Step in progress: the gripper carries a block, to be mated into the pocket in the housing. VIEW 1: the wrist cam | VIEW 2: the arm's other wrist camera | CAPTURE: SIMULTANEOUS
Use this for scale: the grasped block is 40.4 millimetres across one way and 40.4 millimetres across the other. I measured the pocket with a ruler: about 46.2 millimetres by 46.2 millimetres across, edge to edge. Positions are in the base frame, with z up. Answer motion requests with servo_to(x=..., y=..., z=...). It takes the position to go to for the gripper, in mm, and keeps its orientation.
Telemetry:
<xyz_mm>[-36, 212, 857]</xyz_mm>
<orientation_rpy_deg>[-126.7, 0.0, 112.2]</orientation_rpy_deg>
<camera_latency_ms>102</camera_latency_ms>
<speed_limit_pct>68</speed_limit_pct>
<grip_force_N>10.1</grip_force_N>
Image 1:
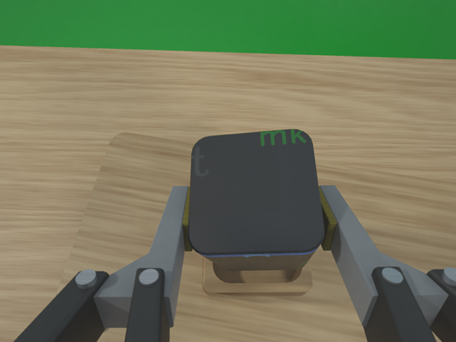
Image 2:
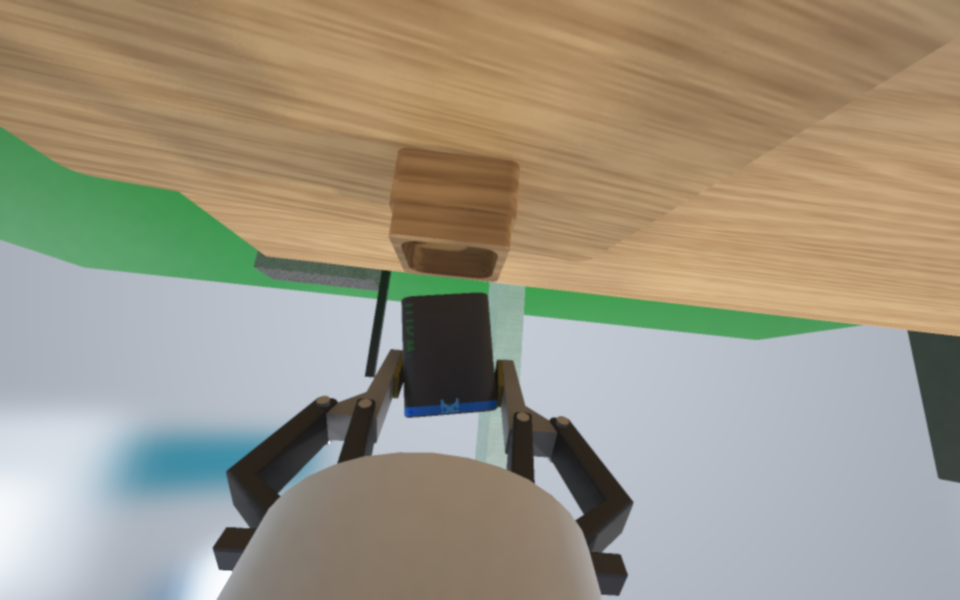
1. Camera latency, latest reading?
102 ms
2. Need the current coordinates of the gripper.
[-36, 212, 857]
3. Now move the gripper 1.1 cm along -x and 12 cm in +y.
servo_to(x=-47, y=332, z=857)
